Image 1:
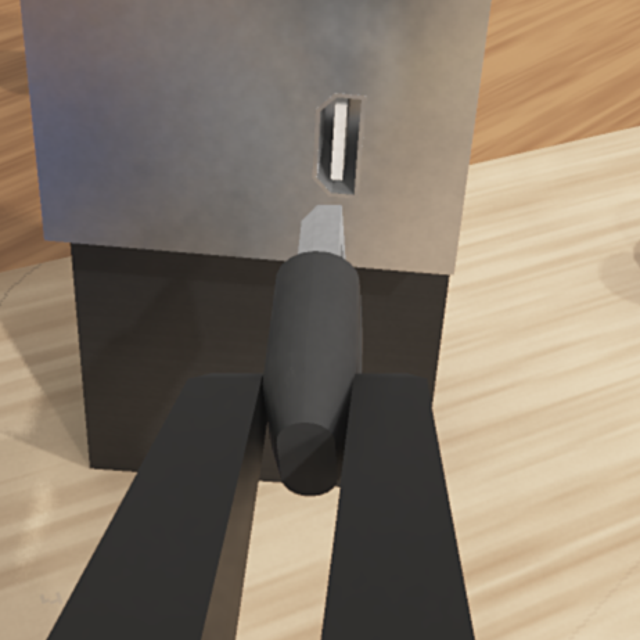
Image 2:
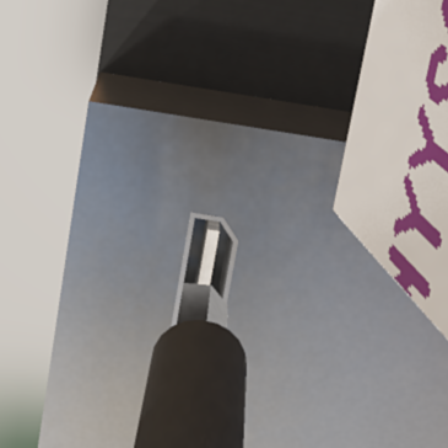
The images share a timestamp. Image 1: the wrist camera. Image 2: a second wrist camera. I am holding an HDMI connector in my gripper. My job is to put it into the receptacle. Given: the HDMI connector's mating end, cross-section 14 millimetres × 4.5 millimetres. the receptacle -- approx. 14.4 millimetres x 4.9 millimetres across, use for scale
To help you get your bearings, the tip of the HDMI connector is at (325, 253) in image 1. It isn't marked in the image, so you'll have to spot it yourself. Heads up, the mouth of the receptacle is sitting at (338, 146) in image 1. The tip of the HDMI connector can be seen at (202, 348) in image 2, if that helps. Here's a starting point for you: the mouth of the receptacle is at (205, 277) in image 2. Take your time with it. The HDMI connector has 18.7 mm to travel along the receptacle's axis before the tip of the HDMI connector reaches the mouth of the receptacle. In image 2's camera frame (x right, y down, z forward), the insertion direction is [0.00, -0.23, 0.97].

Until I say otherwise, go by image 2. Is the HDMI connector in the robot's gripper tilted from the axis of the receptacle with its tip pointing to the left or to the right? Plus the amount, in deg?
right, 2.2 degrees
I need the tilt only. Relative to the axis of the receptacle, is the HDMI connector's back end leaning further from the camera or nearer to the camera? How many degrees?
nearer, 0.3 degrees
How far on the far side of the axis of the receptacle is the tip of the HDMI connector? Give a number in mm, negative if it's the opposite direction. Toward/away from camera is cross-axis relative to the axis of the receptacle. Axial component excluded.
-1.8
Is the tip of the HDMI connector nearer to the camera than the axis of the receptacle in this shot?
yes
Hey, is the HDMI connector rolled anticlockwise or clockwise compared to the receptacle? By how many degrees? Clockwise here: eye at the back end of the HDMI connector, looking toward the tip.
anticlockwise, 6.3 degrees
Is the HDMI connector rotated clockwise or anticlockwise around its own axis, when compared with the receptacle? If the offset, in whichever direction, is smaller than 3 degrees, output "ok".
anticlockwise
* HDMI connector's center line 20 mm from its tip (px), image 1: (314, 382)
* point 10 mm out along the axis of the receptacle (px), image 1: (331, 194)
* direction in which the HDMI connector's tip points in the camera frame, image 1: [-0.04, -0.57, 0.82]
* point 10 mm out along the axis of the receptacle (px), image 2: (203, 320)
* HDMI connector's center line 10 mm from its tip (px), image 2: (196, 405)
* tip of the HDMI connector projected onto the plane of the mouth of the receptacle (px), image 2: (206, 263)
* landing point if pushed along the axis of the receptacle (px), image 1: (339, 158)
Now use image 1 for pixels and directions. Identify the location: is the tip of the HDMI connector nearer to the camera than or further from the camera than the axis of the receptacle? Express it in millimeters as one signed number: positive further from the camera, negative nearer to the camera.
1.8
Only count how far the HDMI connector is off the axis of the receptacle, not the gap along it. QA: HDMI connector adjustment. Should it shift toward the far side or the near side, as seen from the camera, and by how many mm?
Near side, 1.8 mm
